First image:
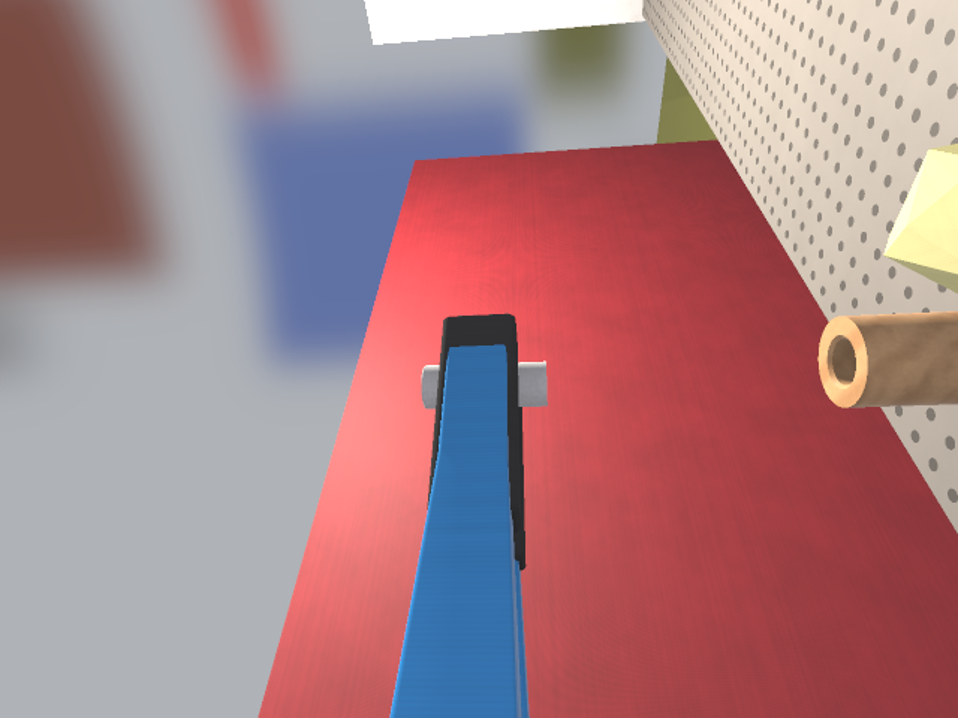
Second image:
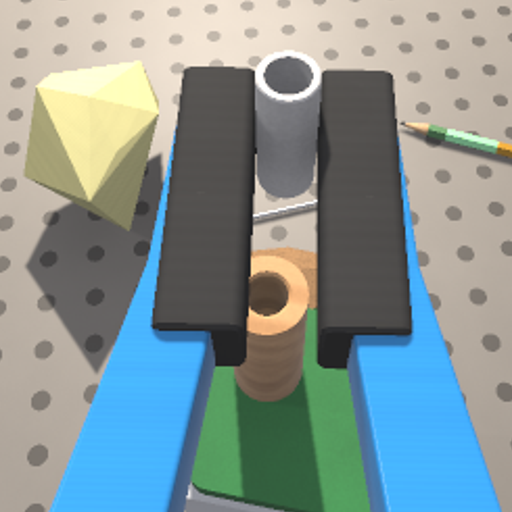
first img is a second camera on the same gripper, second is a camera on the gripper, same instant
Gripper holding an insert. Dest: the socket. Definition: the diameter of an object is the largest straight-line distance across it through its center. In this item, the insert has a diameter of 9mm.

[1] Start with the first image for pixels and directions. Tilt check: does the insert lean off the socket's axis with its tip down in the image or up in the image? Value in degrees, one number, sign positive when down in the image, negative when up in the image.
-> 0
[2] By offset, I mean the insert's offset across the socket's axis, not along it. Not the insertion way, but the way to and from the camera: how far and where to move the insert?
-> 5.9 mm farther from the camera
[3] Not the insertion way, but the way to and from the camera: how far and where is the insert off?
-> 5.9 mm too close to the camera
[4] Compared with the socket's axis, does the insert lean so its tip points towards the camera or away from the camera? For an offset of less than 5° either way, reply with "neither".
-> neither
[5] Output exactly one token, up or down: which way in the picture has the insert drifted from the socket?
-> down
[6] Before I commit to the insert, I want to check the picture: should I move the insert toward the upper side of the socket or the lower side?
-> Move it toward the upper side in the picture.
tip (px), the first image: [546, 383]
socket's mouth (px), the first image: [841, 361]
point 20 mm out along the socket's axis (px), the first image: [739, 365]
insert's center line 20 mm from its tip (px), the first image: [448, 386]
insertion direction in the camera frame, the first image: [1.00, -0.04, -0.08]
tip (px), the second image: [285, 173]
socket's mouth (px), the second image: [267, 294]
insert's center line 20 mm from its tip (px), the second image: [287, 96]
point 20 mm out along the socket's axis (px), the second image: [266, 254]
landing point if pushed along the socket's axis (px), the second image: [282, 317]
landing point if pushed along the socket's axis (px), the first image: [858, 372]
